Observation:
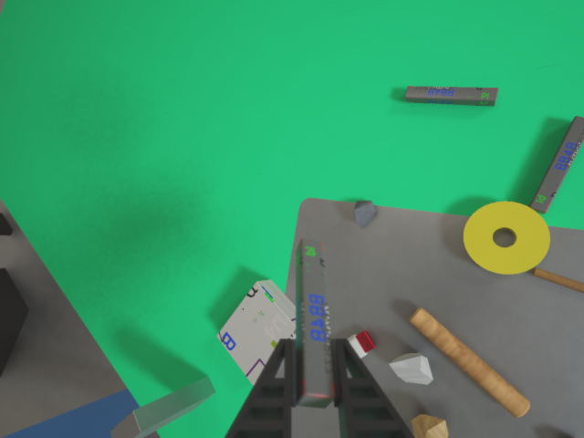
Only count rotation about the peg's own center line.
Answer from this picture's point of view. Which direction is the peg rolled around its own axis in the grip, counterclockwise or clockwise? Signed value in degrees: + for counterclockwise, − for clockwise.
-15.2
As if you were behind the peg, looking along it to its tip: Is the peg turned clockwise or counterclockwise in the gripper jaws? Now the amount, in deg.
Clockwise, 15.2°
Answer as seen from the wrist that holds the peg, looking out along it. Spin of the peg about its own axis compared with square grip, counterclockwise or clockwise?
Clockwise
